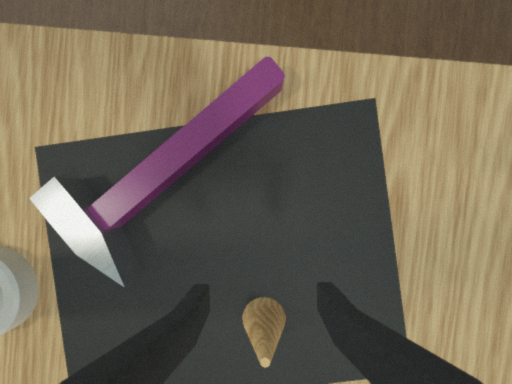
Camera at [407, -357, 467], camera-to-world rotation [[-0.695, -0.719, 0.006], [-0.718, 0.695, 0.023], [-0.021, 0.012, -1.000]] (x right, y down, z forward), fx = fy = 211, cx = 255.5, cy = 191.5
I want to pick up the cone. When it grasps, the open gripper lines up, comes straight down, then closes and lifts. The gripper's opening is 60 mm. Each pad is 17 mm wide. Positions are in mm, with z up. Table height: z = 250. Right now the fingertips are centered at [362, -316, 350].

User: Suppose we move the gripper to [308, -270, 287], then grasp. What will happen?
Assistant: It's held firmly, and lifts cleanly.
